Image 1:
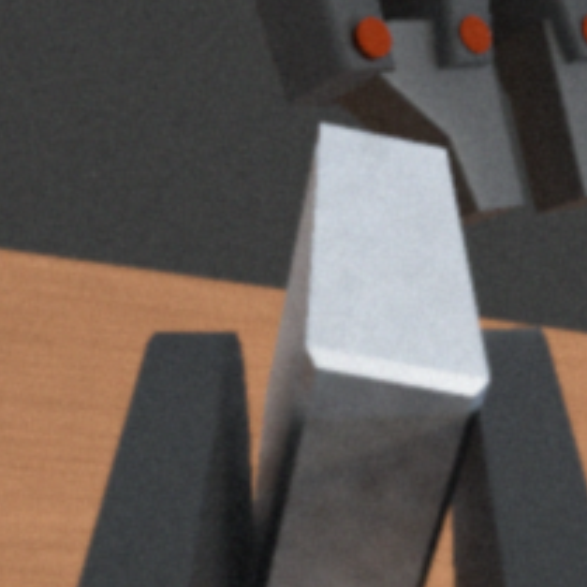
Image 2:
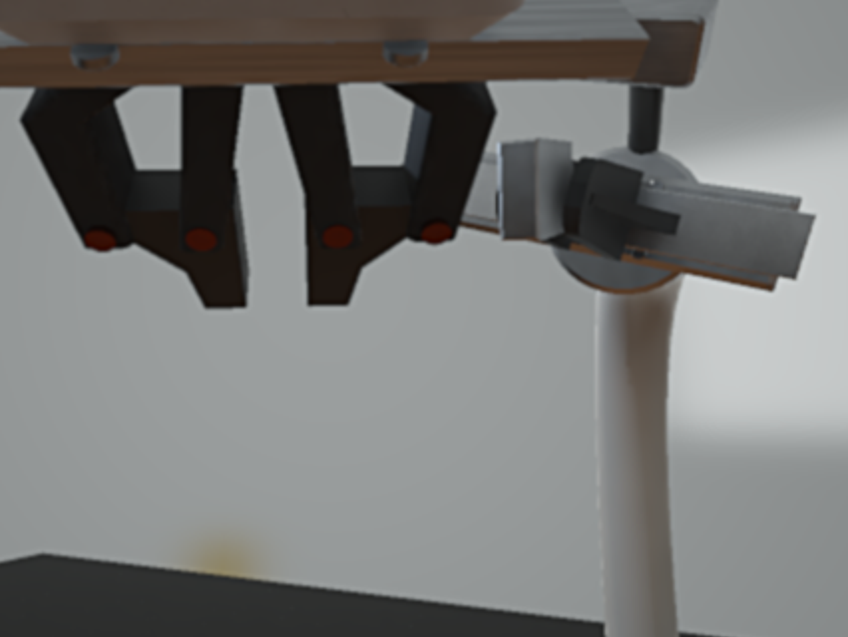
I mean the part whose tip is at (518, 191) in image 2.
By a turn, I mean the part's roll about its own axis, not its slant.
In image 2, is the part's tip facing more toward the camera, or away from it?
Toward

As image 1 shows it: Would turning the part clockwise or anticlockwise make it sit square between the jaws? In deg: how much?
Anticlockwise, 13°
